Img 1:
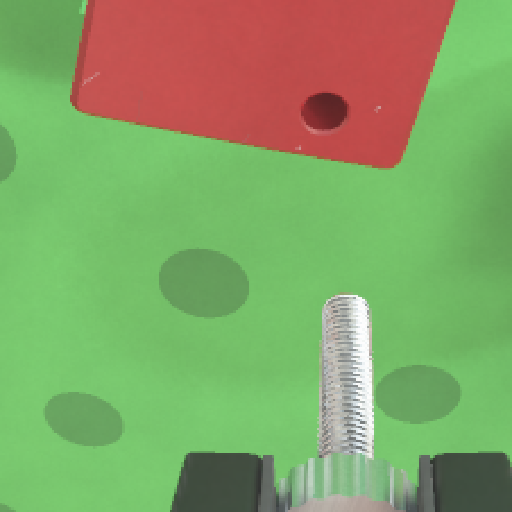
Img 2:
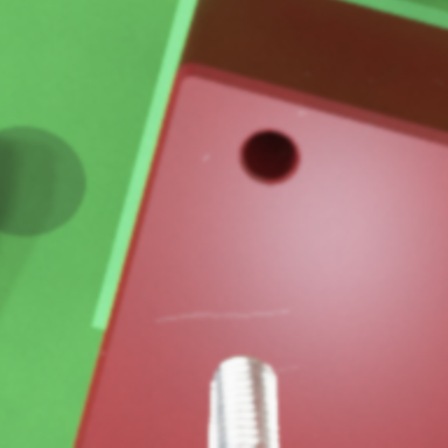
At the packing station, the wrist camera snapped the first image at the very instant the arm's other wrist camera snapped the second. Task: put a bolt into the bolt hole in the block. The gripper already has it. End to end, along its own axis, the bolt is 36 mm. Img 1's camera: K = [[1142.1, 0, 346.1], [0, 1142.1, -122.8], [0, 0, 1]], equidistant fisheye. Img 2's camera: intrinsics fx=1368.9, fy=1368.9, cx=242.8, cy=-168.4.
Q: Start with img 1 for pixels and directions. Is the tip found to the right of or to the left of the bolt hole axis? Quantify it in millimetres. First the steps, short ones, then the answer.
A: Tip at [346, 310], bolt hole at [324, 113]
Gap along the axis ≈ 44.6 mm
Pushed straight in, it lands at [324, 113]
Its miss has a component of 0.3 px to the left
Scale that way ≈ 6.48 px/mm
Offset = 0.3 / 6.48 = 0.0 mm
So: 0.0 mm
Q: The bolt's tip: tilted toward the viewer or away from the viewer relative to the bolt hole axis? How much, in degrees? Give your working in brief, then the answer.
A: Tip at [346, 310]
30 mm back along its center line: [346, 492]
If it were straight, that would be at [368, 502]
The difference has a component of 10.9 px toward the viewer
At about 5.72 px/mm, that's 10.9 / 5.72 = 1.9 mm
Its back end leans asin(1.9 / 30) = 4° that way, so its tip points away from the viewer
So: away, 4 deg
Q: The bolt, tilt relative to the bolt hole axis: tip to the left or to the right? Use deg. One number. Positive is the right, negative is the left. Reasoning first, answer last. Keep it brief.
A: Tip at [346, 310]
30 mm back along its center line: [346, 492]
If it were straight, that would be at [368, 502]
The difference has a component of 21.2 px to the left
At about 9.88 px/mm, that's 21.2 / 9.88 = 2.1 mm
Its back end leans asin(2.1 / 30) = 4° that way, so its tip points to the right
So: 4
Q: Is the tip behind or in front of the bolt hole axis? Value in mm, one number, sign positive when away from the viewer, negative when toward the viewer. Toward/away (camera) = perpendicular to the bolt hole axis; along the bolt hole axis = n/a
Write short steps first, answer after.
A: Img 1: tip at [346, 310], bolt hole at [324, 113]
Img 2: tip at [243, 380], bolt hole at [269, 157]
Let g be the gap along the axis, d the offset away from img 1's camera, and s the offset to the right in img 1
s ≈ 0.0 mm
In img 1 it looks 24.5 mm out along the axis: 0.55 g + 0.84 d = 24.5
In img 2 it looks 21.1 mm out along the axis: 0.47 g - 0.87 d + 0.16 s = 21.1
Solving: g = 44.7 mm, d = -0.1 mm
So: -0.1
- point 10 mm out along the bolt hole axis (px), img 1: [328, 150]
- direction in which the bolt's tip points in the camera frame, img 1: [0.00, -0.31, 0.95]
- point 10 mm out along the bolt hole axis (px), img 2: [265, 197]
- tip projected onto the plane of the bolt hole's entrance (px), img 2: [270, 157]
